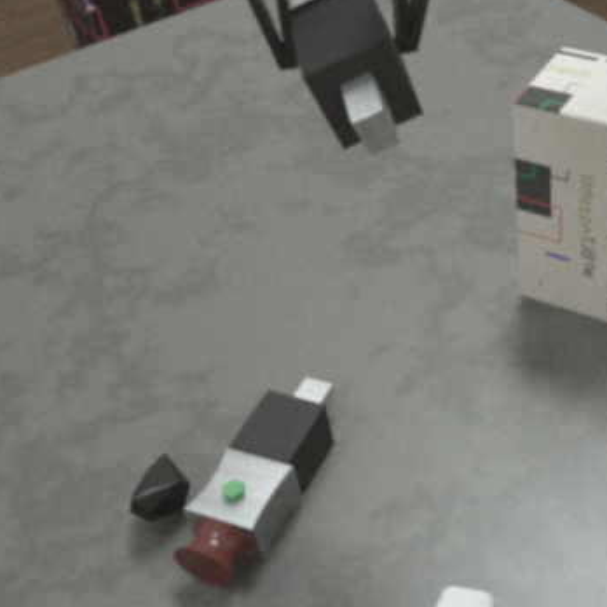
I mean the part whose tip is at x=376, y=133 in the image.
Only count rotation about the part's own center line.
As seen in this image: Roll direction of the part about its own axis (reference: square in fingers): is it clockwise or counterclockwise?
Counterclockwise
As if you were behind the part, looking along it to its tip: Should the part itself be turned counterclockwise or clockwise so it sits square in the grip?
Counterclockwise
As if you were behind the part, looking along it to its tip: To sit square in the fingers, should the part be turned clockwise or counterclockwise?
Counterclockwise
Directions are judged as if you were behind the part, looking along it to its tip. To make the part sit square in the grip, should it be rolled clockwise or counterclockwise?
Counterclockwise
